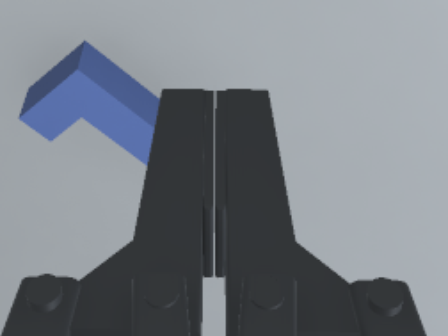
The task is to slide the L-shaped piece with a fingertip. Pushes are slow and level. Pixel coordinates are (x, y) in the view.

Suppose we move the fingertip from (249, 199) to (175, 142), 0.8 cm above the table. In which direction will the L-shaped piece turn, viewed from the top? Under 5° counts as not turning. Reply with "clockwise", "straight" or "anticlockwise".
straight
